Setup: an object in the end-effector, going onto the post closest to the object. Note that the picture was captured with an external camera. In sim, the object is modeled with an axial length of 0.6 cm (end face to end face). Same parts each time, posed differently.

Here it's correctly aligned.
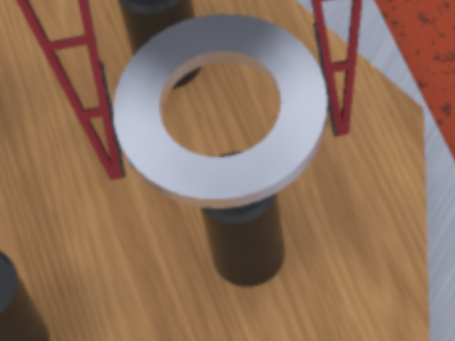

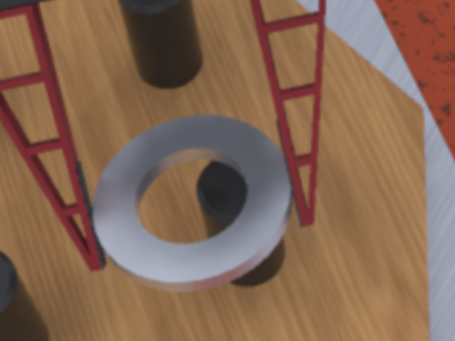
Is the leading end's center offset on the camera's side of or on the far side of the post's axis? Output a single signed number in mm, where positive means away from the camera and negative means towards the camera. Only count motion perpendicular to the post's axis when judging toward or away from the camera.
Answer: -9
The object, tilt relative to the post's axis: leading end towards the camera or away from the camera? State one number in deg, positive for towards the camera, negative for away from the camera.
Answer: 9
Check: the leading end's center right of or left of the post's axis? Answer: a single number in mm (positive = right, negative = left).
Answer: -14
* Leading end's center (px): (195, 205)
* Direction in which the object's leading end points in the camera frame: [0.11, 0.61, 0.78]

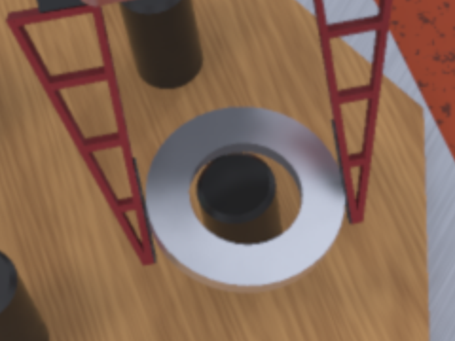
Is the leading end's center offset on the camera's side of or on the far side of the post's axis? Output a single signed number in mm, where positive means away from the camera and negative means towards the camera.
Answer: -10
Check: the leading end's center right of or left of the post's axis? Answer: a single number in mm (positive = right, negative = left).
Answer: 2
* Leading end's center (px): (244, 201)
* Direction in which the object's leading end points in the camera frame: [-0.15, 0.51, 0.85]

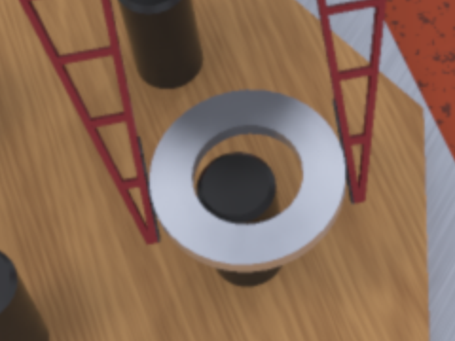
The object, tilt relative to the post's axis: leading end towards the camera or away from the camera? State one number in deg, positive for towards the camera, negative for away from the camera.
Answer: 0
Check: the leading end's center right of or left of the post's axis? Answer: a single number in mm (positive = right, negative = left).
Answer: 4
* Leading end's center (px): (249, 182)
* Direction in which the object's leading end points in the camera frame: [0.01, 0.50, 0.86]

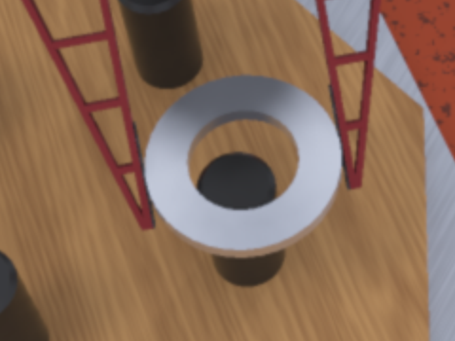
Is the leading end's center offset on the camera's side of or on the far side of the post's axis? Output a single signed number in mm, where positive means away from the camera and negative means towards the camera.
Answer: 2
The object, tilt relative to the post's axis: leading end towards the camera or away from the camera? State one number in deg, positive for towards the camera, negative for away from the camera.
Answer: 0
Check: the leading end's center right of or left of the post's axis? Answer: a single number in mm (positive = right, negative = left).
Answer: 4
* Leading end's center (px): (244, 168)
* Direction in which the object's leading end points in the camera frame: [0.01, 0.50, 0.86]

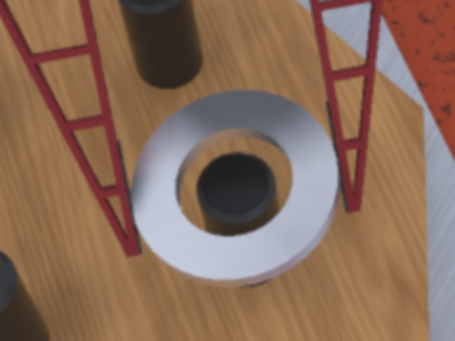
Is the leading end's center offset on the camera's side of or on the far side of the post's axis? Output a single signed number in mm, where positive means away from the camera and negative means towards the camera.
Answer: -17
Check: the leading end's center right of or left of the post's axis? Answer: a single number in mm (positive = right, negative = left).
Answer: 0
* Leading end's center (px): (237, 190)
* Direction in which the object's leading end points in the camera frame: [0.12, 0.48, 0.87]

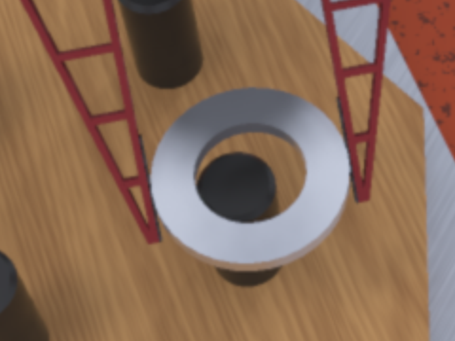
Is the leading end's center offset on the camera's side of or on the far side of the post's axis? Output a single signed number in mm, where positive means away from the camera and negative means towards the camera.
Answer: -4
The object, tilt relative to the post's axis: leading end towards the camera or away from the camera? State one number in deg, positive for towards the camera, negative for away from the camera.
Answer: 1
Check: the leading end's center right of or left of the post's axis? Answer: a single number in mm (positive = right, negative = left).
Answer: 5
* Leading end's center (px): (251, 181)
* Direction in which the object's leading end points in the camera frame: [0.01, 0.52, 0.86]

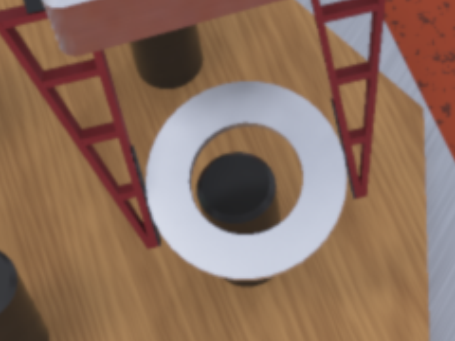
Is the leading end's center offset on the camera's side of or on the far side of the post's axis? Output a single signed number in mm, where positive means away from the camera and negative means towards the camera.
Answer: -5
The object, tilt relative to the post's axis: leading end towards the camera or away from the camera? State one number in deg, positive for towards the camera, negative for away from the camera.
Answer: -16
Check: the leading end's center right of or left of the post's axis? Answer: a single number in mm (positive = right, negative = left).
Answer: 4
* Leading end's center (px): (247, 181)
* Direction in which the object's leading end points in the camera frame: [0.01, 0.24, 0.97]
